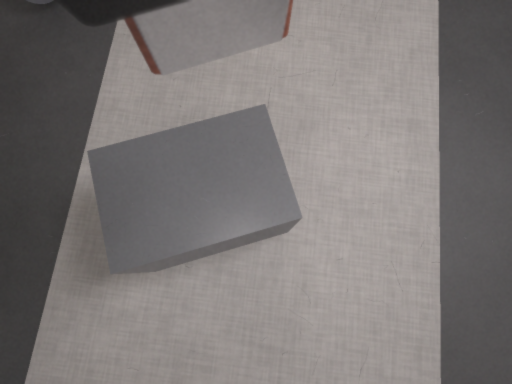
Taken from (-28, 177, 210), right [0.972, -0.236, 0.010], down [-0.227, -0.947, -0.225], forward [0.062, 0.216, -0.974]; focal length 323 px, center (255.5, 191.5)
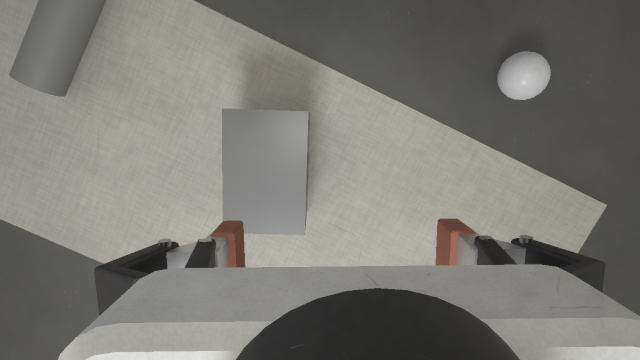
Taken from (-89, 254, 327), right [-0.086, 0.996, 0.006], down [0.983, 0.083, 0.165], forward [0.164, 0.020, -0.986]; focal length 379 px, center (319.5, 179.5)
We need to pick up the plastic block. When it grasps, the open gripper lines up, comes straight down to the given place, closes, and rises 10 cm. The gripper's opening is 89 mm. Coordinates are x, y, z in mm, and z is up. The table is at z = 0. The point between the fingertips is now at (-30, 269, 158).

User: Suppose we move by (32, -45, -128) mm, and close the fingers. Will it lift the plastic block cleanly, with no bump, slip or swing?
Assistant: Yes.

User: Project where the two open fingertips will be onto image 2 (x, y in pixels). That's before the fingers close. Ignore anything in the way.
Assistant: (217, 226) and (327, 225)
